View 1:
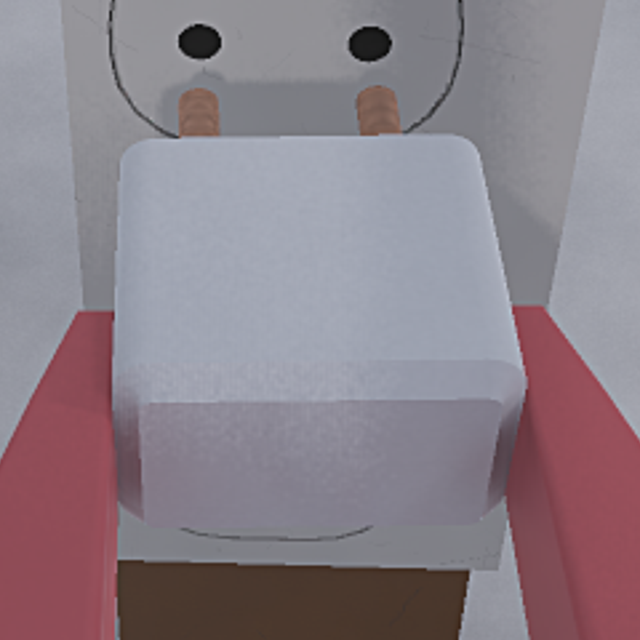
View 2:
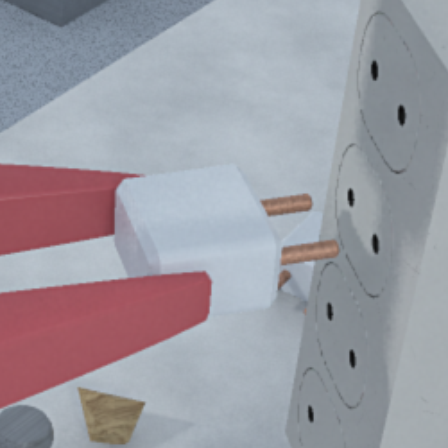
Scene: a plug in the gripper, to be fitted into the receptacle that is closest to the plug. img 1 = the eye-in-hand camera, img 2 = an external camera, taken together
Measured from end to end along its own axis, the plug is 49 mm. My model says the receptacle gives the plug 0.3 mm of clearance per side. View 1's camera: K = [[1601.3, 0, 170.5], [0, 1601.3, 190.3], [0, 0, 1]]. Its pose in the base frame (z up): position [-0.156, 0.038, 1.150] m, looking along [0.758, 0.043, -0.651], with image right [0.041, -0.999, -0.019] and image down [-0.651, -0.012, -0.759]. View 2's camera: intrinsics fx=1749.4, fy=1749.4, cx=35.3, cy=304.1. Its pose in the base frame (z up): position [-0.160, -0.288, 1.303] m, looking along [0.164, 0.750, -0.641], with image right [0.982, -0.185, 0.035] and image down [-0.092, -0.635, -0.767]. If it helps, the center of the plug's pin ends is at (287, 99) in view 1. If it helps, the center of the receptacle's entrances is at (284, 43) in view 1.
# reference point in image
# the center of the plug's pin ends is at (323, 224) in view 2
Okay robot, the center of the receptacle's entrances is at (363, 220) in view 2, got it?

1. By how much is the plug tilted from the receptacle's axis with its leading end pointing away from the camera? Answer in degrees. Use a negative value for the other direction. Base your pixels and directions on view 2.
1
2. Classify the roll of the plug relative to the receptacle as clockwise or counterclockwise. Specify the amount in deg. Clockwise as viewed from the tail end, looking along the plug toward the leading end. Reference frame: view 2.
0°
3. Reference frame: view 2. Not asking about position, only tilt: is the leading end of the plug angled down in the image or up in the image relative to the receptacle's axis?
up
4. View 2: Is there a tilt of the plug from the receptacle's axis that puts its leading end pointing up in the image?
yes
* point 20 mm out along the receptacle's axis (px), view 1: (285, 156)
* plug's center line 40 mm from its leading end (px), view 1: (310, 386)
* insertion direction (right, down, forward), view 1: [0.05, -0.65, 0.76]
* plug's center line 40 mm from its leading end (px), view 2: (165, 247)
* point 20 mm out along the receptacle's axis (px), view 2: (284, 226)
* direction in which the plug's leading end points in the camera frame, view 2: [0.98, -0.15, 0.17]
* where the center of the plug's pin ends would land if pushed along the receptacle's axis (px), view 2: (363, 221)
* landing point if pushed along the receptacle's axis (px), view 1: (286, 43)
